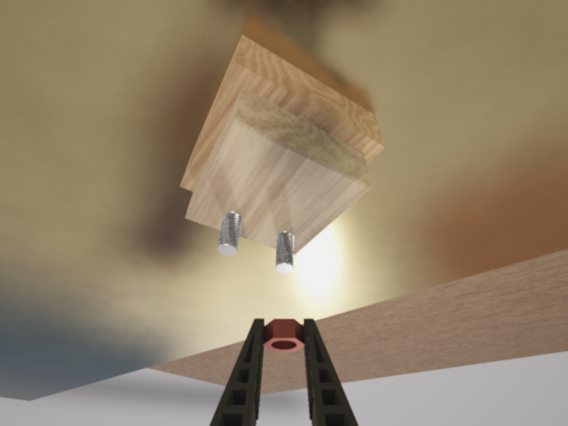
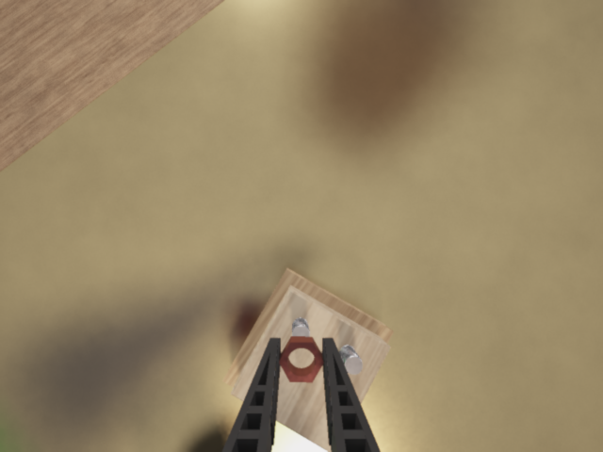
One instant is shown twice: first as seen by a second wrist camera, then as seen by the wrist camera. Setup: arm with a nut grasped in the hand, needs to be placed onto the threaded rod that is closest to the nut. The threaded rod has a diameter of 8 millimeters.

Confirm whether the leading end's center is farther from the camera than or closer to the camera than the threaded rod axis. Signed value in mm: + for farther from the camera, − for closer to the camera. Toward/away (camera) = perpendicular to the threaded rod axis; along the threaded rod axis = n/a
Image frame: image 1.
-0.9
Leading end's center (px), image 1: [284, 325]
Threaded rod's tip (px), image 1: [284, 268]
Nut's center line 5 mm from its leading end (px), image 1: [284, 339]
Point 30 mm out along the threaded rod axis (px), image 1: [282, 343]
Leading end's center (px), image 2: [301, 354]
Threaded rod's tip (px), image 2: [301, 334]
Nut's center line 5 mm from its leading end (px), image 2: [301, 360]
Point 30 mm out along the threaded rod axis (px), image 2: [303, 357]
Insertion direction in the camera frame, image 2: [-0.03, 0.09, 1.00]
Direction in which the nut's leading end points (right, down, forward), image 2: [0.00, 0.04, 1.00]
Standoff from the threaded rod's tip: 24.2 mm
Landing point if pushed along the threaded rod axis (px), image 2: [299, 337]
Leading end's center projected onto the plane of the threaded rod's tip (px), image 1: [285, 267]
